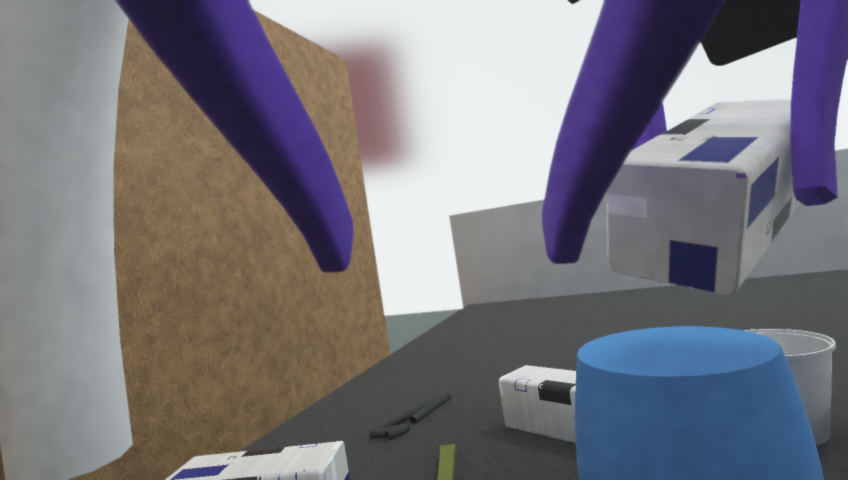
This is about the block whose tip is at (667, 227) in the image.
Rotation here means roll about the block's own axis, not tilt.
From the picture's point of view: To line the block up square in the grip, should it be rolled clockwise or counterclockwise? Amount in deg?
Counterclockwise, 14.3°

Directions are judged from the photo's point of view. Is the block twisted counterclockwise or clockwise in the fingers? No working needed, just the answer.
Clockwise
